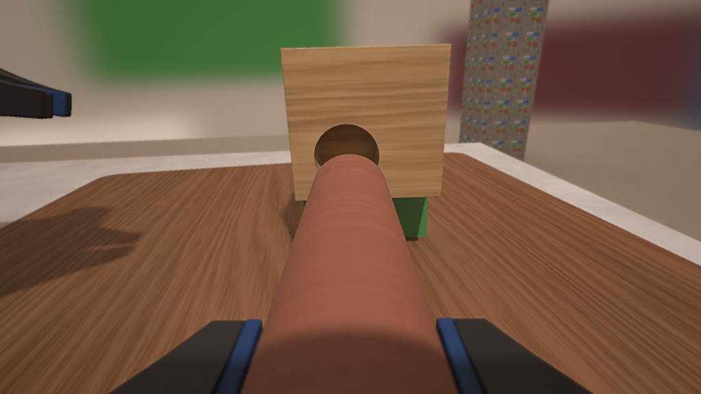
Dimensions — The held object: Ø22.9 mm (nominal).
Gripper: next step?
It's lined up and straight, so push it straight in.
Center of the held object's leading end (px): [349, 190]
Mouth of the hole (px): [346, 157]
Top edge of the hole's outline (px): [346, 124]
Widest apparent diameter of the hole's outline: 65 px
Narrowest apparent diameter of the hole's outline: 63 px
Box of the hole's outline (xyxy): [314, 124, 379, 187]
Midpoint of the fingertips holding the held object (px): [349, 341]
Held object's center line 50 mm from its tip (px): [349, 289]
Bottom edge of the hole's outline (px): [347, 188]
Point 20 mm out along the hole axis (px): [346, 170]

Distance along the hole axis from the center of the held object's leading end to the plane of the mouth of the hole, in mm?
Unclear from nearly end-on: about 40 to 55 mm. A side view would help.
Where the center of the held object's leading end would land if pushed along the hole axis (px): [349, 157]
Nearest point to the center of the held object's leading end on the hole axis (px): [345, 190]
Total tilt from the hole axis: 0°
